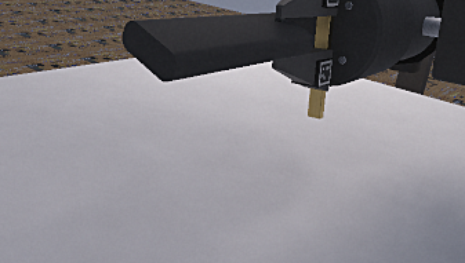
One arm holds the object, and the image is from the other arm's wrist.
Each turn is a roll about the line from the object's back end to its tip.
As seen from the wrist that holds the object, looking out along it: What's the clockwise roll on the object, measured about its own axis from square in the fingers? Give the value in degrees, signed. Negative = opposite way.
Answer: -26.0
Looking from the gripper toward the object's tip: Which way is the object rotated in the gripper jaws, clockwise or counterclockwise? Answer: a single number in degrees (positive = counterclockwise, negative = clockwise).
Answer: 26.0
